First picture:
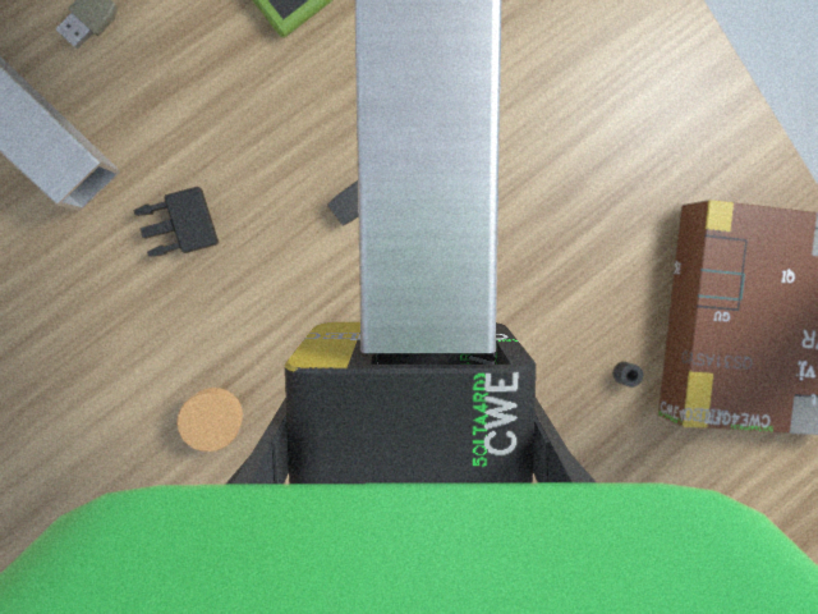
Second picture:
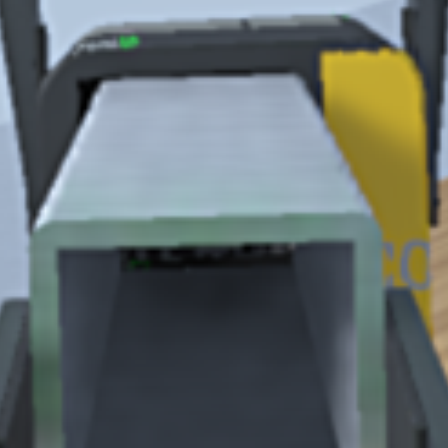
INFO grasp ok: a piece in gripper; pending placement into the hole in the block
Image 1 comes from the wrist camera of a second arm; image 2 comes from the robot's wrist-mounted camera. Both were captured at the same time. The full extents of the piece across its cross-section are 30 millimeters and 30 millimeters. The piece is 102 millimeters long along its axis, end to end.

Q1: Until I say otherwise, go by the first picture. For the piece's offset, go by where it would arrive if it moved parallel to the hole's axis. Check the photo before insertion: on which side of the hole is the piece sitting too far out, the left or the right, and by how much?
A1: The left, 2.5 mm
